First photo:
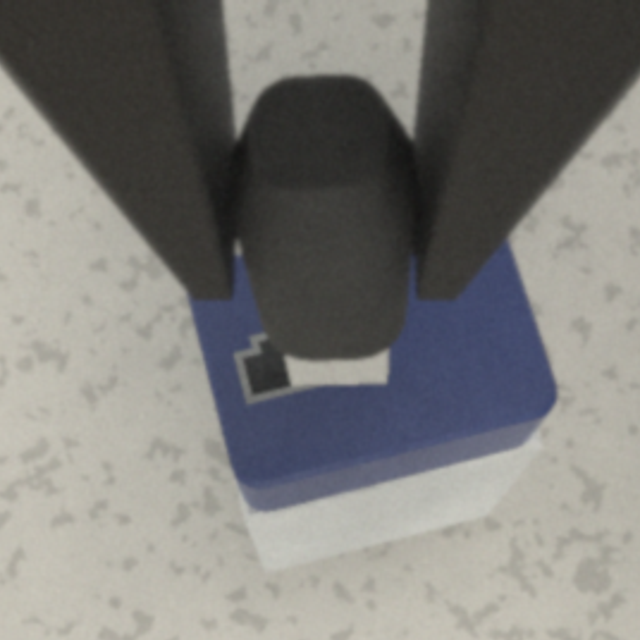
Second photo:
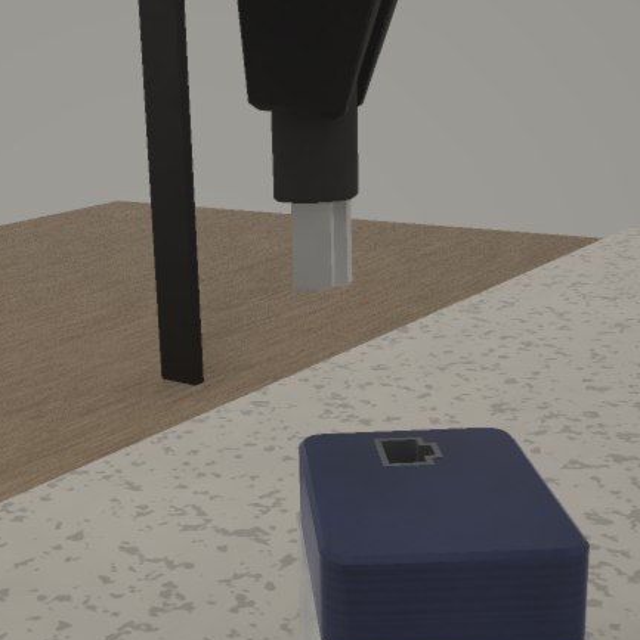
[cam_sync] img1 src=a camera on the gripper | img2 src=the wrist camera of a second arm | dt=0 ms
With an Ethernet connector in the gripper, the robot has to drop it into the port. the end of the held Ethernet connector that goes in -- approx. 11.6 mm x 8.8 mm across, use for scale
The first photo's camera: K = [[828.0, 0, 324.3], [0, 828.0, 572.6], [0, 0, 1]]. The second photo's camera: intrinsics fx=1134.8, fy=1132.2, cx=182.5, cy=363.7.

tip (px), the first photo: (339, 359)
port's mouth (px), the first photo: (281, 368)
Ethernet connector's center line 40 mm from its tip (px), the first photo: (319, 141)
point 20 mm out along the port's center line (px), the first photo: (274, 310)
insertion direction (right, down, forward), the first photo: [0.00, 0.17, 0.99]
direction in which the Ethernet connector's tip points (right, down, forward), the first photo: [0.06, 0.15, 0.99]
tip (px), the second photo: (318, 284)
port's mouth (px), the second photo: (403, 451)
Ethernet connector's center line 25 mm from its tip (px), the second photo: (315, 139)
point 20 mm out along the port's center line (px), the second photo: (403, 349)
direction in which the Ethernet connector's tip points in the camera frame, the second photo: [0.05, 0.97, 0.23]
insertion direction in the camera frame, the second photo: [0.05, 0.96, 0.28]
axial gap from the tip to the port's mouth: 34.0 mm
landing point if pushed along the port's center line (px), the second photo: (322, 464)
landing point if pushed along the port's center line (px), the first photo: (335, 447)
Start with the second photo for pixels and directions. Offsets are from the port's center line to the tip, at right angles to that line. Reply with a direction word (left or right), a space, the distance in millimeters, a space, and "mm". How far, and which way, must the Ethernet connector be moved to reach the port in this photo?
right 14.8 mm
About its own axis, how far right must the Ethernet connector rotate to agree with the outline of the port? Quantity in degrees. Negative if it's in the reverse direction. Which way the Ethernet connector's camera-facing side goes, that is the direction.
15
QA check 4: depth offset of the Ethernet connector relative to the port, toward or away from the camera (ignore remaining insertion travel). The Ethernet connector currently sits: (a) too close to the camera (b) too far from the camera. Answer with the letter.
a
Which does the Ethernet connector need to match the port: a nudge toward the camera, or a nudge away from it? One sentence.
It needs a nudge away from the camera.
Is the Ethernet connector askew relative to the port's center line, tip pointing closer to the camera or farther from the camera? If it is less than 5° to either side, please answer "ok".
ok
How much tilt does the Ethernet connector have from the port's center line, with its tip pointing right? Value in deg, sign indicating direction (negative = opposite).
0
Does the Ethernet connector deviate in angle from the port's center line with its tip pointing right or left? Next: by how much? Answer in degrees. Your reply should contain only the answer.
0°
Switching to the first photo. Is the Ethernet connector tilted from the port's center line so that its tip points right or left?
right
